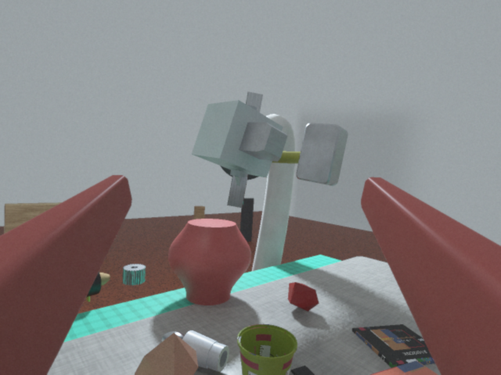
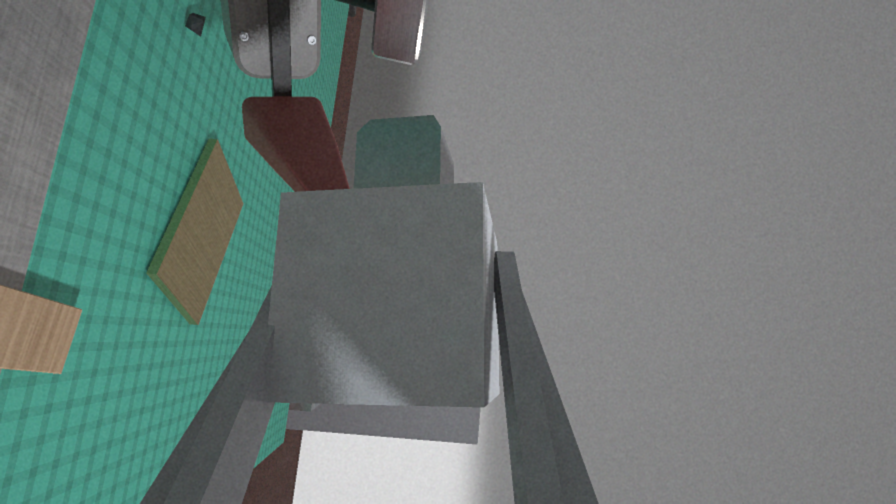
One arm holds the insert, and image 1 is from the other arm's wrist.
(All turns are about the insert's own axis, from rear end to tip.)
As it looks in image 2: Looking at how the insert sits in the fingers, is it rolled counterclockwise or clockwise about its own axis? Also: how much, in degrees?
counterclockwise, 9°
